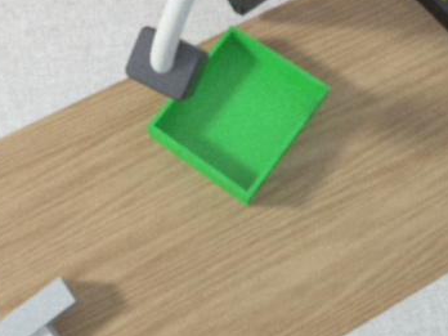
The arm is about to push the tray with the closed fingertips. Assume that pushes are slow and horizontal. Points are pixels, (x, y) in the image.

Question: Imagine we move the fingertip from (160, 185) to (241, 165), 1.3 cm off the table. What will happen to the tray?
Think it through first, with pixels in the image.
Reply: In the image, it goes mostly right.
The center of mass is at (238, 114).
The push's line passes below the center of mass.
Pushing right, below the center of mass, turns it counterclockwise.
Answer: It slides, and turns counterclockwise by about 20° (seen from above).
